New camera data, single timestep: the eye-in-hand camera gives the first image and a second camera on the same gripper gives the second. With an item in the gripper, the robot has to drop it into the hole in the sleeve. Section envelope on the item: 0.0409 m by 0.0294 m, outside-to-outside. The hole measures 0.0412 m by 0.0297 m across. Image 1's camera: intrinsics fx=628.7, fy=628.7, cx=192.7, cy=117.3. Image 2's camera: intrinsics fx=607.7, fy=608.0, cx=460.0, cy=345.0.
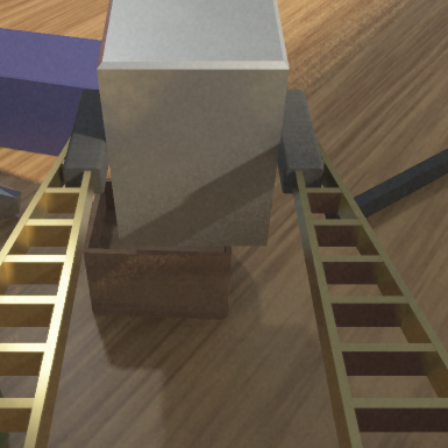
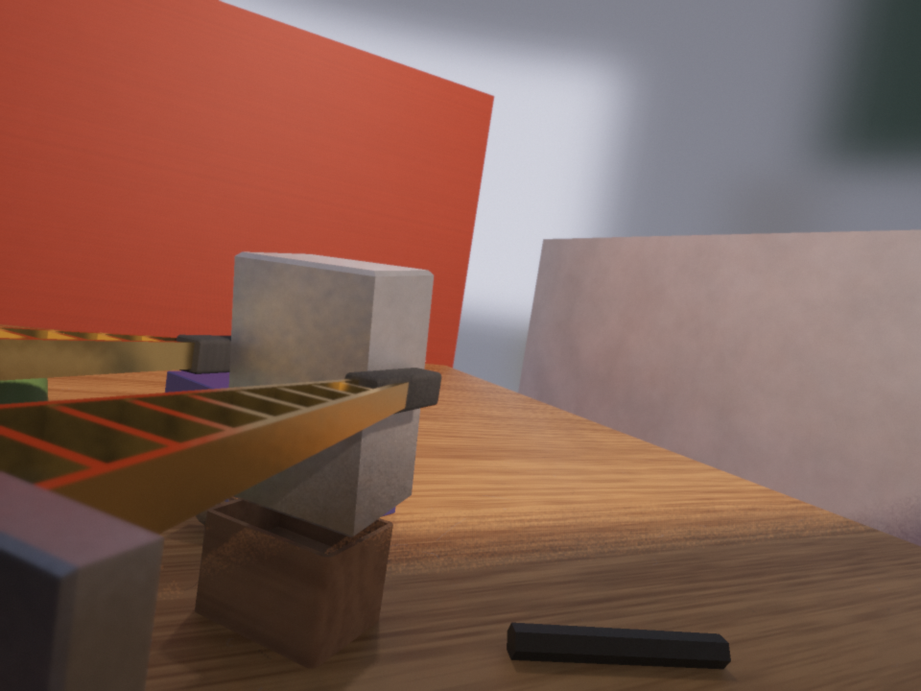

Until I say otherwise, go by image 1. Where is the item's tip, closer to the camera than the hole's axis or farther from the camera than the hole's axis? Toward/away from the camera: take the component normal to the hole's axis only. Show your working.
Image 1: leading end at (193, 207), hole at (160, 214)
Image 2: leading end at (320, 497), hole at (302, 516)
Let g be the gap along the axis, d the offset away from image 1's camera, and s the offset to the right in image 1
s ≈ 10.1 mm
In image 1 it looks 1.5 mm out along the axis: 0.71 g + 0.71 d - 0.03 s = 1.5
In image 2 it looks 5.4 mm out along the axis: 0.93 g + 0.31 d - 0.2 s = 5.4
Solving: g = 10.7 mm, d = -8.2 mm
=> closer
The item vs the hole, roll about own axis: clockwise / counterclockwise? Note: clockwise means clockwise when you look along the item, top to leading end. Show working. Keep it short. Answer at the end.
Across its leading end, its midline runs from (128, 208) to (258, 207)
Matched to the hole, that would run from (129, 206) to (258, 209)
So it's rolled about 2° counterclockwise
=> counterclockwise
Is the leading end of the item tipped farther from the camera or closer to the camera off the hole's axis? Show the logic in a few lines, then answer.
If it were straight, the item would be seen about 45° from end-on
It's seen about 39° from end-on
Its top leans 45 - 39 = 6° closer to the camera, so its leading end points farther from the camera
=> farther
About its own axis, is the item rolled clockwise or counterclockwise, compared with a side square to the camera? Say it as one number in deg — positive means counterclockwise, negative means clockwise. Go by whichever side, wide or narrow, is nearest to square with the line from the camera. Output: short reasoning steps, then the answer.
Across its leading end, its midline runs from (128, 208) to (258, 207)
Square to the camera, that would run from (128, 208) to (258, 207)
So it's rolled about 0°
=> 0
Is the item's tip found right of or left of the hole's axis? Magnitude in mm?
right, 10.1 mm
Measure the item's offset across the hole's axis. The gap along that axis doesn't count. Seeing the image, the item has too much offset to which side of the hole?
The right
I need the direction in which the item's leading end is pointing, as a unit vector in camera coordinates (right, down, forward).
[0.00, 0.74, 0.67]
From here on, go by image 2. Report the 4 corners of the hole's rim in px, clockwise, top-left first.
(212, 509), (283, 487), (388, 523), (327, 554)
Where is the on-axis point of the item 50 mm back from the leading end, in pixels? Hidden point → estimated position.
(333, 318)
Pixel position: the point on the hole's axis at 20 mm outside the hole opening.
(311, 450)
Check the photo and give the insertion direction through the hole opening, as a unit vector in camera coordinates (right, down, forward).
[-0.15, 0.99, 0.08]
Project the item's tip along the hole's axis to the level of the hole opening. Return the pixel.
(315, 534)
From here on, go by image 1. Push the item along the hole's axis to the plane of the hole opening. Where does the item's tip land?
(193, 232)
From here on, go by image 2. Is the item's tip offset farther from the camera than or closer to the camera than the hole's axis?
closer
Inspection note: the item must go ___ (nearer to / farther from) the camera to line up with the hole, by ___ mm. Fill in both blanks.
Farther from, 12.3 mm
